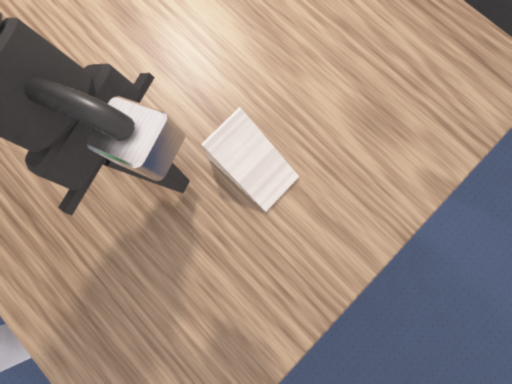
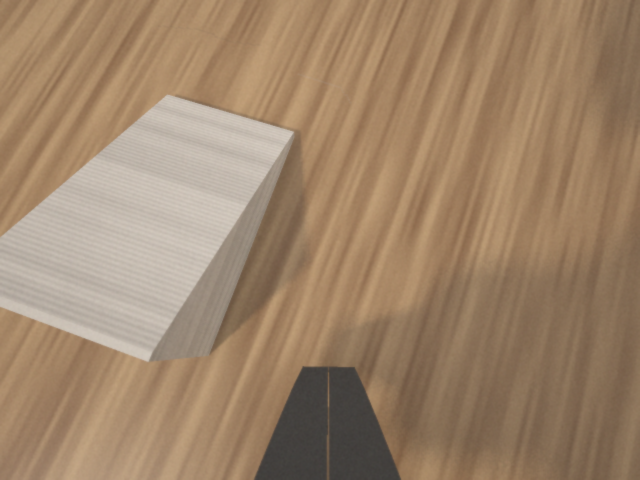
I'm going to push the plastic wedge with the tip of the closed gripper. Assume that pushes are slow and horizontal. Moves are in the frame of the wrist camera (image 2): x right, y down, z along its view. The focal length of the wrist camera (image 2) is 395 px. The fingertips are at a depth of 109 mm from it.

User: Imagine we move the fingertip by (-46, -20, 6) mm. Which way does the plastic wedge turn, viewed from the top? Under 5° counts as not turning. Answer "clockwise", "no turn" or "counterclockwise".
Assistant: clockwise

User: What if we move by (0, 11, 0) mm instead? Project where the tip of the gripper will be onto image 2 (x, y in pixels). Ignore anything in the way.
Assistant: (328, 413)
